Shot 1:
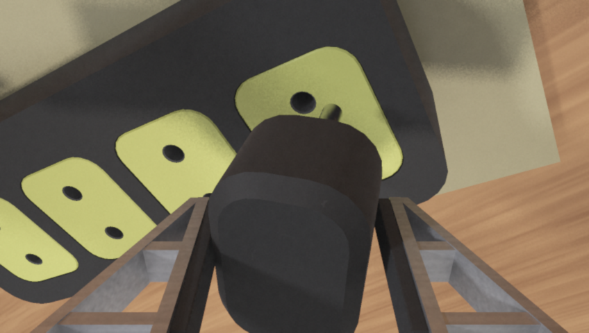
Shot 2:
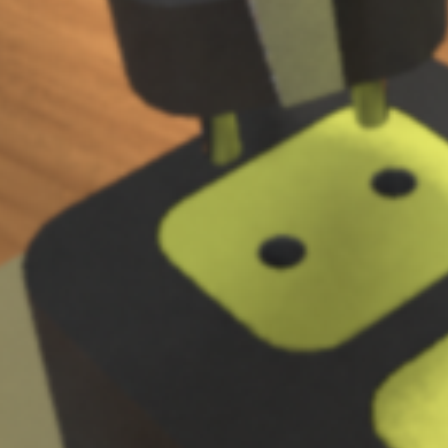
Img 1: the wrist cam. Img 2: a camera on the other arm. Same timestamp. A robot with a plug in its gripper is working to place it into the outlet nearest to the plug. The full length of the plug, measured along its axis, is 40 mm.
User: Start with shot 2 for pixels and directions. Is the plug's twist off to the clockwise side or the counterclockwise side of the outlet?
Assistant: clockwise

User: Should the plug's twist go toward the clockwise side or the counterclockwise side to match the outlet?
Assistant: counterclockwise

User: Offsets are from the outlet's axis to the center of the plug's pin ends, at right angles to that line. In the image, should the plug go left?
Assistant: No

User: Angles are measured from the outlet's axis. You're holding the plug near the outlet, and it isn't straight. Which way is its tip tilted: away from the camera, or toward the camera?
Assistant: away

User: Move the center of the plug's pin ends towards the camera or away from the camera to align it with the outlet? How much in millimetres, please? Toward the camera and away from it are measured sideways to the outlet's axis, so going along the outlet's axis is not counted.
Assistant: towards, 2.2 mm

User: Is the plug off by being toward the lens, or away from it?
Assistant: Away from the lens, 2.2 mm.

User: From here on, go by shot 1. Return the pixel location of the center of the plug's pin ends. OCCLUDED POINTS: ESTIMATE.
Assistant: (330, 149)

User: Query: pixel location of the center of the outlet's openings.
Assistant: (320, 132)

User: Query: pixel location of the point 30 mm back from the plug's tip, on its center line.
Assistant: (296, 240)

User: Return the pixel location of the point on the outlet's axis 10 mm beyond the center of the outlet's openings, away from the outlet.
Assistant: (316, 157)

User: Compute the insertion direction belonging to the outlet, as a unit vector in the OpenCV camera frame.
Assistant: [0.12, -0.64, 0.76]

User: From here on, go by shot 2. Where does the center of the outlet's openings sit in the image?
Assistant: (339, 216)

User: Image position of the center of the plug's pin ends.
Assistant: (297, 135)

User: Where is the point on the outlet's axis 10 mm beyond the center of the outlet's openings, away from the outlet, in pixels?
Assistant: (336, 157)

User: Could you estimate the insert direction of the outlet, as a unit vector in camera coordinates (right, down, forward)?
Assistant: [0.04, 0.78, 0.63]

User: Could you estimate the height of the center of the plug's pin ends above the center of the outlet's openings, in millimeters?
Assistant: 11.9 mm

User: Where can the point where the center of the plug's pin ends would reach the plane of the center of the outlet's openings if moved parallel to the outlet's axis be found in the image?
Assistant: (301, 206)

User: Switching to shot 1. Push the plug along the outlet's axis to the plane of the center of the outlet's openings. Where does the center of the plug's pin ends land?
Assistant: (333, 119)

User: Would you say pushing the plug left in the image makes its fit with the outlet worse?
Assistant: No

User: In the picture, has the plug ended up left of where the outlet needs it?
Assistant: No

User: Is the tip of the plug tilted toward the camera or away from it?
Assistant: away

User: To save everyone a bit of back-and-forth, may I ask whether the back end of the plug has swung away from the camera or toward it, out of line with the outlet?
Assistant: Toward
